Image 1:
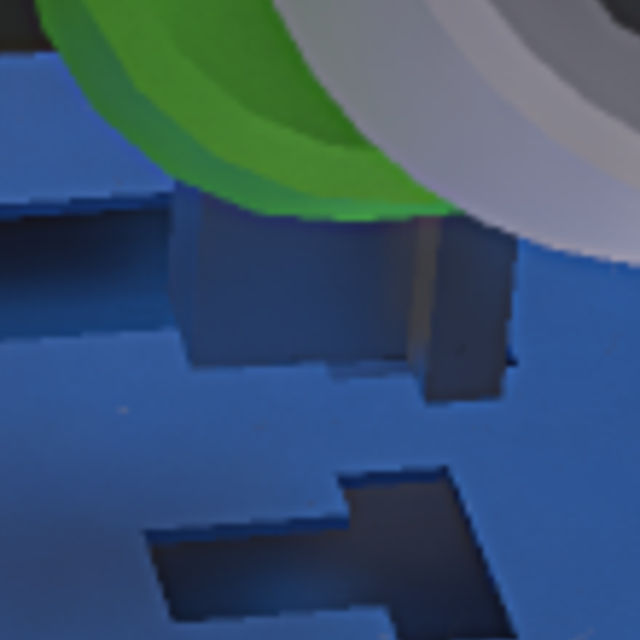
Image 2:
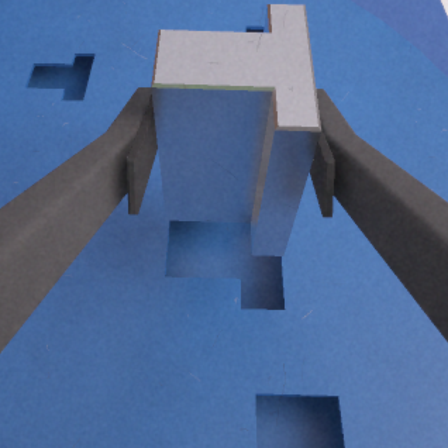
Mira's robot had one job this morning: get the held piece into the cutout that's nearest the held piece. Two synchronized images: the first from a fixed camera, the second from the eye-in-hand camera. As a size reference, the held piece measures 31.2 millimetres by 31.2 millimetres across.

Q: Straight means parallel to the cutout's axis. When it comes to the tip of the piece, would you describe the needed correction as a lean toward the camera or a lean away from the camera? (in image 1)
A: Toward

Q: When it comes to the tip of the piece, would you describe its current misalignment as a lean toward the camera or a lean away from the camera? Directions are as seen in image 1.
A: Away

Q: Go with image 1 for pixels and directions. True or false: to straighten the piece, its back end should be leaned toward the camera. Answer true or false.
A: false

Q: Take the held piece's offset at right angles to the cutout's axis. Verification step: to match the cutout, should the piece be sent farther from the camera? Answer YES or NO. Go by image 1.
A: NO

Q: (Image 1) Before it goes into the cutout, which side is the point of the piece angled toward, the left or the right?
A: It's angled toward the left.

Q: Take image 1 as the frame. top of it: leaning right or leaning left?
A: right
